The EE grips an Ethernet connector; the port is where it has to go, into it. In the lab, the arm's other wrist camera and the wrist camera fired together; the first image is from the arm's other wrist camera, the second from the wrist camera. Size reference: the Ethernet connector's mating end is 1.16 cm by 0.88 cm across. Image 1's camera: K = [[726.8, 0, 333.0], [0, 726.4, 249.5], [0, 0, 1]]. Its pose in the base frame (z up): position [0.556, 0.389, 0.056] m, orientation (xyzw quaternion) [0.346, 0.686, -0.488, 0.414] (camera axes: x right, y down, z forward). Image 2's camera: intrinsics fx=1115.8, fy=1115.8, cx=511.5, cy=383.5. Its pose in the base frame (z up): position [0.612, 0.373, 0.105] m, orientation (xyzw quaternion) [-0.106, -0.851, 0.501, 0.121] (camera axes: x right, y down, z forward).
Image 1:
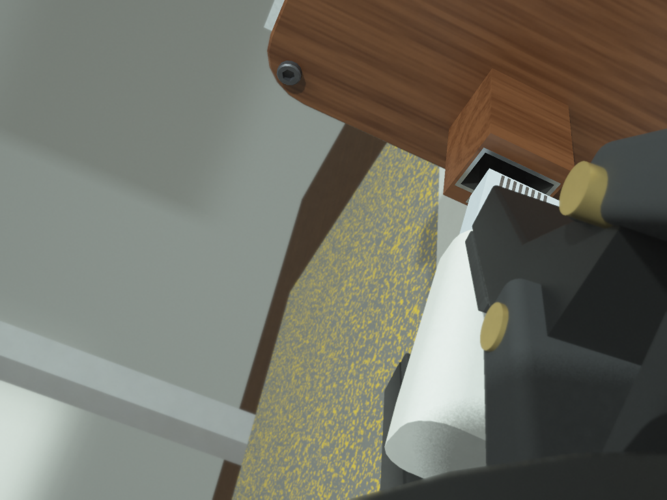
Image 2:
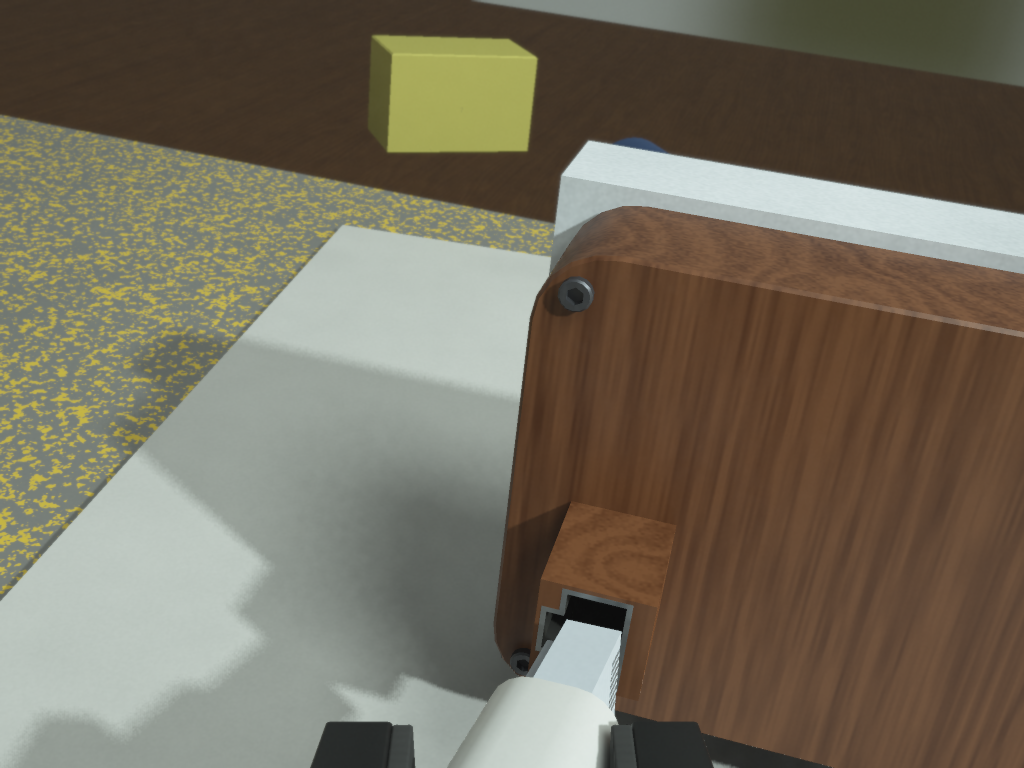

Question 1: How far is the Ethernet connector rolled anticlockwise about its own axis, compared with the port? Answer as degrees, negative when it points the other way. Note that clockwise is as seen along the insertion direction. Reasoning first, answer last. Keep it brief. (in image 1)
Across its tip, its midline runs from (479, 181) to (548, 213)
Matched to the port, that would run from (481, 179) to (546, 215)
So it's rolled about 6° anticlockwise
=> 6
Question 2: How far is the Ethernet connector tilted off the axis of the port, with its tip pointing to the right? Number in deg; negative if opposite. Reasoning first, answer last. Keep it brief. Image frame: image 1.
Tip at (514, 197)
30 mm back along its center line: (478, 356)
If it were straight, that would be at (516, 358)
The difference has a component of 38.1 px to the left
At about 8.23 px/mm, that's 38.1 / 8.23 = 4.6 mm
Its back end leans asin(4.6 / 30) = 9° that way, so its tip points to the right
=> 9
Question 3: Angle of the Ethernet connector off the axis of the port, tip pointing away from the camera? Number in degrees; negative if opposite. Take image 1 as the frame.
-1
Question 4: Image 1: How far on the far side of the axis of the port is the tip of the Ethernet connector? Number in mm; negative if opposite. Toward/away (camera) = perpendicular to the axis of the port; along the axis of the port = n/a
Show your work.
Image 1: tip at (514, 197), port at (506, 184)
Image 2: tip at (591, 666), port at (590, 641)
Let g be the gap along the axis, d the offset away from image 1's camera, and s the offset to the right in image 1
s ≈ 1.1 mm
In image 1 it looks 2.0 mm out along the axis: 0.65 g + 0.76 d - 0.01 s = 2.0
In image 2 it looks 1.0 mm across the axis (right is positive): -0.78 d + 0.63 s = 1.0
Solving: g = 3.6 mm, d = -0.4 mm
=> -0.4
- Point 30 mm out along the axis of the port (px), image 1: (506, 336)
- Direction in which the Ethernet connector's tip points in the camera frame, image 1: [0.31, -0.71, 0.63]
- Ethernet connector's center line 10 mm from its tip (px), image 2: (567, 714)
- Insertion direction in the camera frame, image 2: [0.25, -0.43, 0.86]
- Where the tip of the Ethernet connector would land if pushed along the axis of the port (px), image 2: (596, 647)
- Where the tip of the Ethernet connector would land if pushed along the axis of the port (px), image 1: (514, 182)
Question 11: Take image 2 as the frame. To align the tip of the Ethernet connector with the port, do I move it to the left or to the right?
Left
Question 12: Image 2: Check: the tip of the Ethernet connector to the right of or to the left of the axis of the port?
Right
